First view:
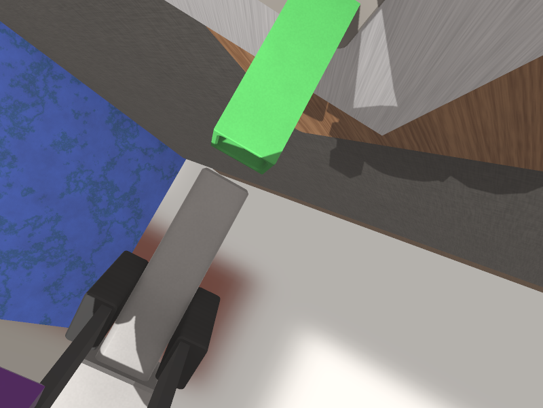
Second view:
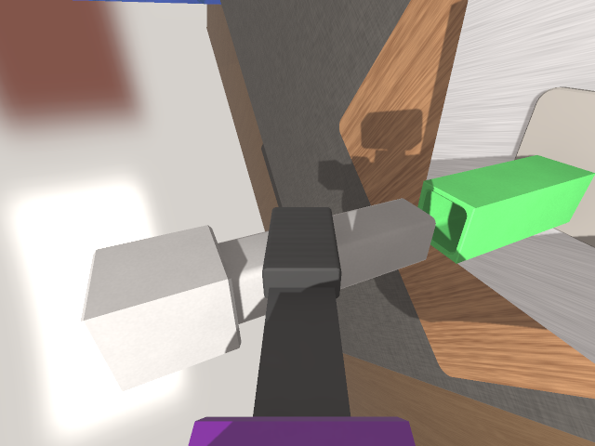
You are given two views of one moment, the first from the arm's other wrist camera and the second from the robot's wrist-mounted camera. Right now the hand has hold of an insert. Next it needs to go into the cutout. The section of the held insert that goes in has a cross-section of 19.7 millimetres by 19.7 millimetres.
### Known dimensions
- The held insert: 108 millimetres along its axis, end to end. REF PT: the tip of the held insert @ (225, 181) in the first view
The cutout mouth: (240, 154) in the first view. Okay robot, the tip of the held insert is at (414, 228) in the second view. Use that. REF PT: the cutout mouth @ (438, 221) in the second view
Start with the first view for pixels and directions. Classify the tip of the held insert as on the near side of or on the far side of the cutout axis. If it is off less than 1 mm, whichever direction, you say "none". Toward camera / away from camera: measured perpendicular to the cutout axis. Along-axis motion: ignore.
none

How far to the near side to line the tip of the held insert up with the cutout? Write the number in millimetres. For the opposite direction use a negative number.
0
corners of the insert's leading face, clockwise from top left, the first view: (206, 167), (247, 190), (241, 194), (204, 174)
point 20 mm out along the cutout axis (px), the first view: (216, 198)
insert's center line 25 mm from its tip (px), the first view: (194, 238)
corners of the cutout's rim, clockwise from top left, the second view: (425, 188), (466, 211), (452, 255), (416, 229)
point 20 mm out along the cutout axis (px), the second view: (400, 233)
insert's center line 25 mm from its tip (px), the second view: (361, 243)
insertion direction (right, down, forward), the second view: [0.91, -0.22, 0.35]
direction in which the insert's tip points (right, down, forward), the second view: [0.91, -0.22, 0.36]
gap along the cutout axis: 13 mm
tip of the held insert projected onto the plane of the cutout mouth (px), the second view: (438, 221)
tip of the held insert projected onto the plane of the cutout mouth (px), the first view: (240, 154)
